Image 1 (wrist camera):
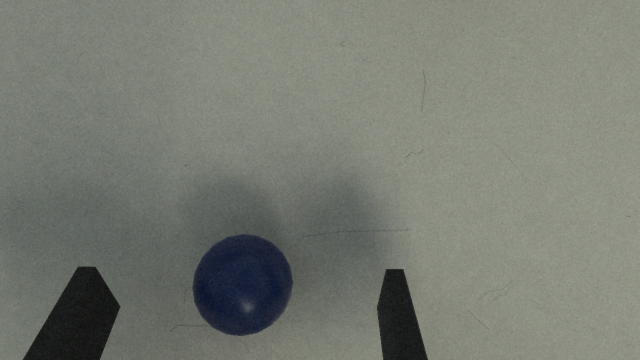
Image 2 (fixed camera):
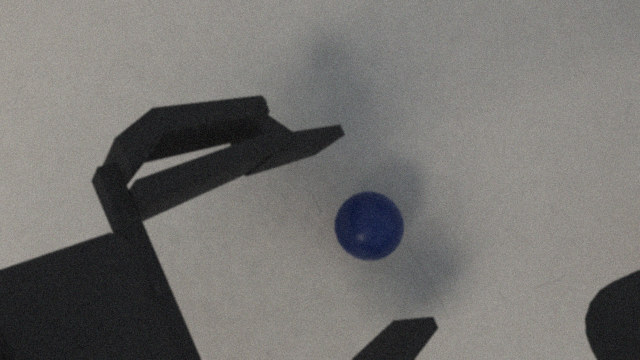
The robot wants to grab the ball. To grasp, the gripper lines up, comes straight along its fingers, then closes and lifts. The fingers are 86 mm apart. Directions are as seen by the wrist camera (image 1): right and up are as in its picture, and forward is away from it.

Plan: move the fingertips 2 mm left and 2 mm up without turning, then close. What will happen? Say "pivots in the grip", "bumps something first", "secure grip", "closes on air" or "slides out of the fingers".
secure grip

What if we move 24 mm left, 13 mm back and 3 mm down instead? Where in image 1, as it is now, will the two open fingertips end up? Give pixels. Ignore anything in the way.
(0, 309) and (303, 311)
